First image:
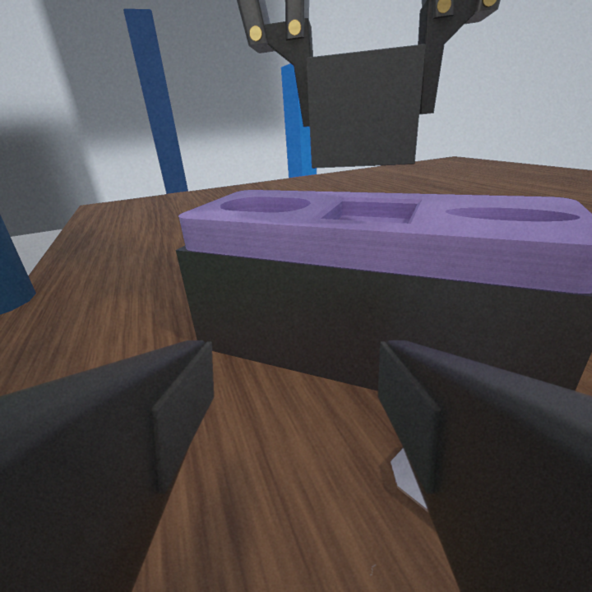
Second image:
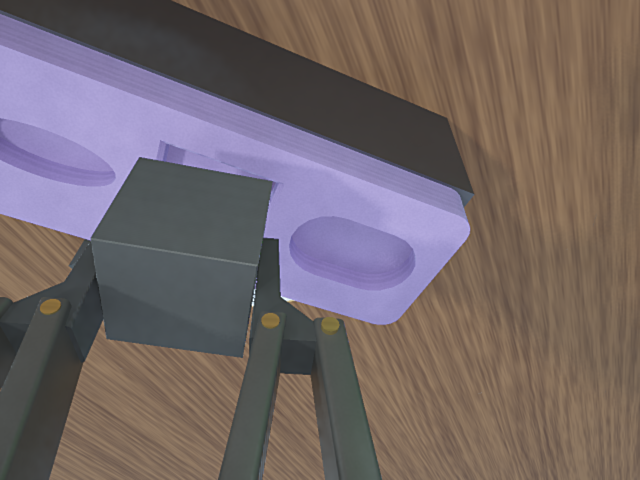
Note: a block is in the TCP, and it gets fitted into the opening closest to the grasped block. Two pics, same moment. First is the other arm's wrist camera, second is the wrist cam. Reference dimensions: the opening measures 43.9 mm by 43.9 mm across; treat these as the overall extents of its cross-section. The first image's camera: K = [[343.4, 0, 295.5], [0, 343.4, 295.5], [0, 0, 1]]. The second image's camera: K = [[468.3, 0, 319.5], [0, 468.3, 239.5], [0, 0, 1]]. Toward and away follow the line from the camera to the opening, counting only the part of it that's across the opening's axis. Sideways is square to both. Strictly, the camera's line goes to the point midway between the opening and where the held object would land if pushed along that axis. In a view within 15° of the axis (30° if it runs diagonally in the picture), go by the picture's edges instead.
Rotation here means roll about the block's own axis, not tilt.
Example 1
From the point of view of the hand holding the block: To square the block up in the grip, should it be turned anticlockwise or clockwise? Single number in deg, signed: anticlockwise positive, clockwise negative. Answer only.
5.5
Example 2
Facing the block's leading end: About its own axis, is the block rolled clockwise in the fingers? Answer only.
no
